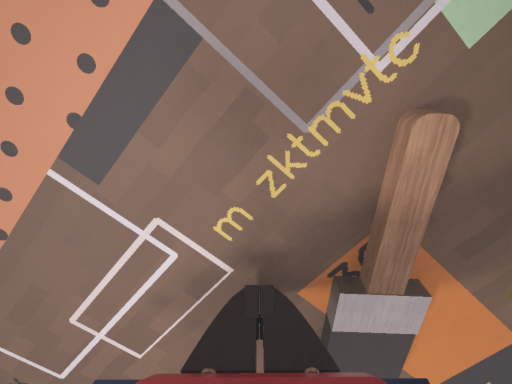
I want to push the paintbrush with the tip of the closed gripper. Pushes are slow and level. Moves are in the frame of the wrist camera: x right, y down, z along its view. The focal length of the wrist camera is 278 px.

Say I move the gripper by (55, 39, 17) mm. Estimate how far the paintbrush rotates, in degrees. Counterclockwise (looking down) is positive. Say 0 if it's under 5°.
18

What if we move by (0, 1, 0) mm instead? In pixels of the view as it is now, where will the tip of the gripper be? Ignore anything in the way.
(258, 297)

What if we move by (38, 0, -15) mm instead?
(341, 307)
